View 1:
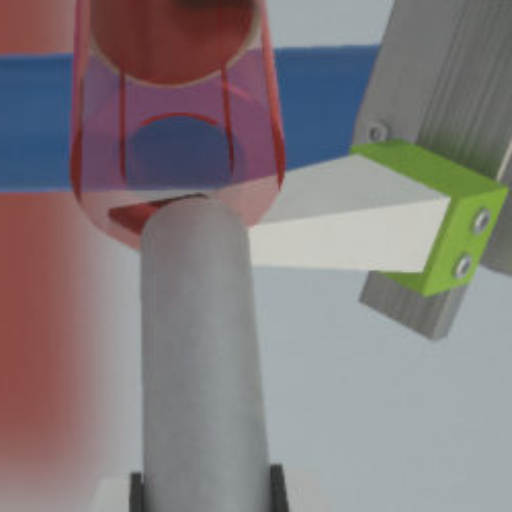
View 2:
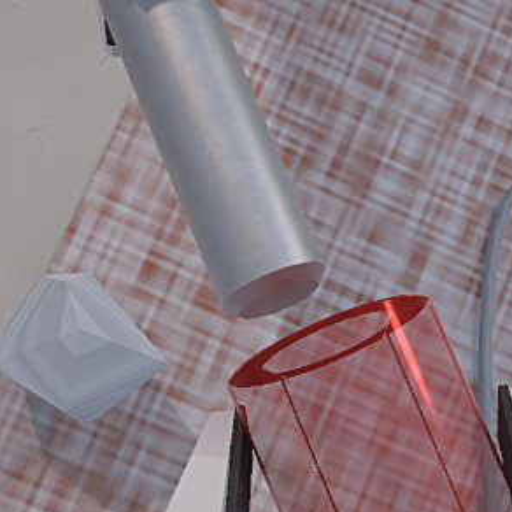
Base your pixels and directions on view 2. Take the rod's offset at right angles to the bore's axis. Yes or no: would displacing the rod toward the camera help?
No

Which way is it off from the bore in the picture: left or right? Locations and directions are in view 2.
Left
